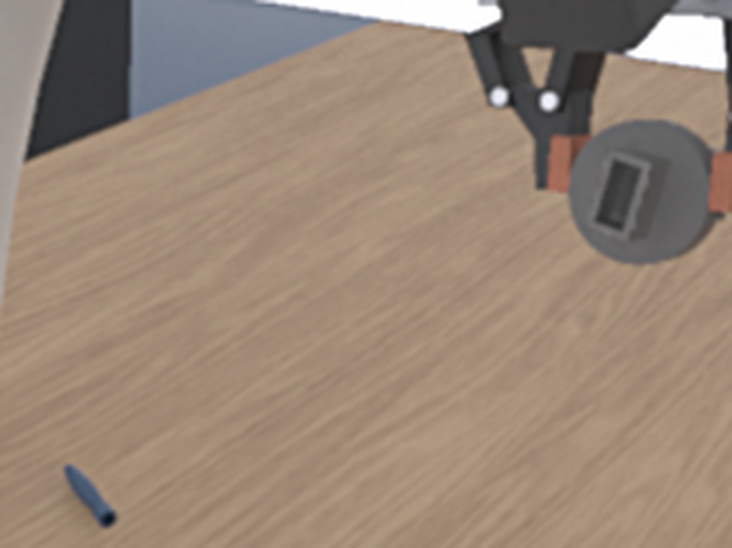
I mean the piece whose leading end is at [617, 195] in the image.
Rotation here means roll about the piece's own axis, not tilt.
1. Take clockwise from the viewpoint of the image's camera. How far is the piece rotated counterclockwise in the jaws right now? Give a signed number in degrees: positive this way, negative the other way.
-11

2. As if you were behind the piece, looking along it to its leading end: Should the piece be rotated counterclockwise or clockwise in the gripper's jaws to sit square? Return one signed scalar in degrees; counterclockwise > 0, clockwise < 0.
-11

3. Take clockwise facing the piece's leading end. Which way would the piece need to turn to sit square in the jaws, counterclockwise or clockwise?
Counterclockwise

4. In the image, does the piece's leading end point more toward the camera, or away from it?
Toward

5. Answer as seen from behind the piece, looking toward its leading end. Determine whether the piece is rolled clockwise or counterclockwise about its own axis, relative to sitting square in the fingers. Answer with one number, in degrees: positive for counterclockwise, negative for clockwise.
11
